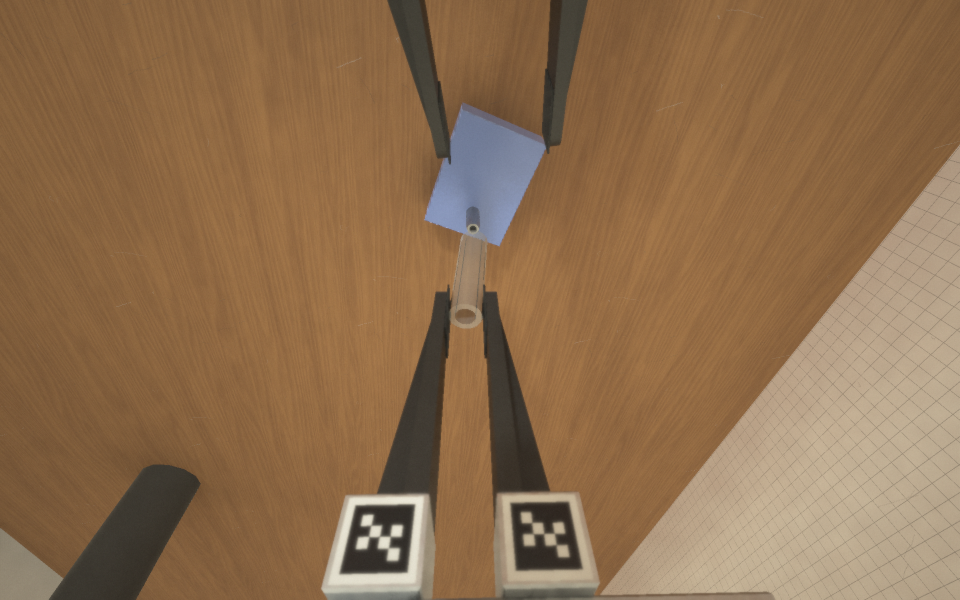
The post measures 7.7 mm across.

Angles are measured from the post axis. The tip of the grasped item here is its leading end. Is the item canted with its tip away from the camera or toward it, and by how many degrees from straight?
Tip toward the camera, 6°

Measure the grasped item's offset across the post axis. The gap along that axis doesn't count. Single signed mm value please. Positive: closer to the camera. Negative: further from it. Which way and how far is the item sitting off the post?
1.6

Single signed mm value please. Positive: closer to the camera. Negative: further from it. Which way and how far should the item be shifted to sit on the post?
-1.6

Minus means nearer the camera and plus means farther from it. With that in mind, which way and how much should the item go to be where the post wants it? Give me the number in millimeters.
+1.6 mm

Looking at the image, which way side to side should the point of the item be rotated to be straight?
Left
